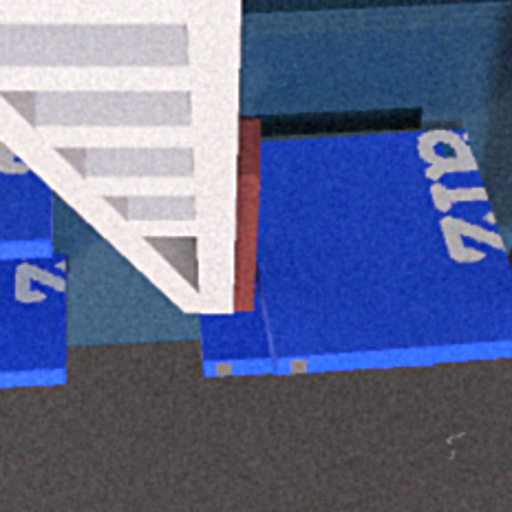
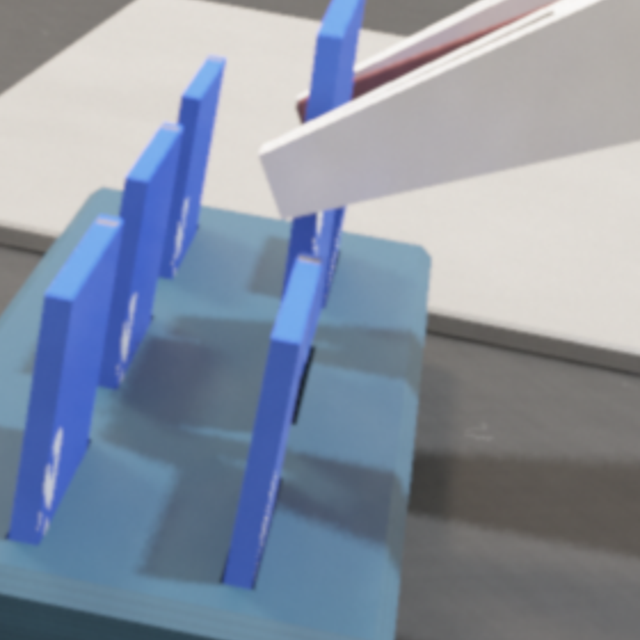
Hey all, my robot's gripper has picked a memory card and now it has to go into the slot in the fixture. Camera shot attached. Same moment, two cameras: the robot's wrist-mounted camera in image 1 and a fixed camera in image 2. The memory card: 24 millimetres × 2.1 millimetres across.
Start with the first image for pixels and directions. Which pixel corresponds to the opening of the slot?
(304,123)

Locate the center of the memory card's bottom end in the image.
(348,143)

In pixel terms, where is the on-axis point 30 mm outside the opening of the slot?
(333,305)

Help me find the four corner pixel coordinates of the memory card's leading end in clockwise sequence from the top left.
(233,142), (464,127), (462,144), (233,159)

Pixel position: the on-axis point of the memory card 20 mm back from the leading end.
(382,271)

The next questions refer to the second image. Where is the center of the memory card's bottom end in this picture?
(295,355)

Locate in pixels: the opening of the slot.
(292,381)

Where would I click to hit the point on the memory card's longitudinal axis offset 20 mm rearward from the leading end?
(324,142)

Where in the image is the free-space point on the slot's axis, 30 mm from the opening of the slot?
(357,62)

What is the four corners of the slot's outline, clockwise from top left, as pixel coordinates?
(289,341), (316,346), (296,425), (267,419)

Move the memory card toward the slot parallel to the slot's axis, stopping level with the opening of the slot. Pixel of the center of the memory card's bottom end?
(287,394)

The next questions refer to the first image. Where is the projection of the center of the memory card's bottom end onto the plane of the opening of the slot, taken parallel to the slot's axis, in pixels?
(345,122)

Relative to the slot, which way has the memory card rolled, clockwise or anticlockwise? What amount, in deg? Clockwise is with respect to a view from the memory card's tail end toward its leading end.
1.3° clockwise

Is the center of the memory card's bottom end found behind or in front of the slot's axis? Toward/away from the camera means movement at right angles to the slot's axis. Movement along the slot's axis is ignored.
Behind

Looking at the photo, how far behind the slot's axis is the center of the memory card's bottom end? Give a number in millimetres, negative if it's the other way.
+0.8

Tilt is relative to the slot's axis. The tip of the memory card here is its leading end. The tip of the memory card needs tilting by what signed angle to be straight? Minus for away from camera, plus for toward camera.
-3.8°

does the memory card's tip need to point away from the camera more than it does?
yes

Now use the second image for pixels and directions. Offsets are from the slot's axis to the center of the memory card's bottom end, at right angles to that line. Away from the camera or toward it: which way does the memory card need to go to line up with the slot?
away

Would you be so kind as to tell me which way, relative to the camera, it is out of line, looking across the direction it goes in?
Toward the camera
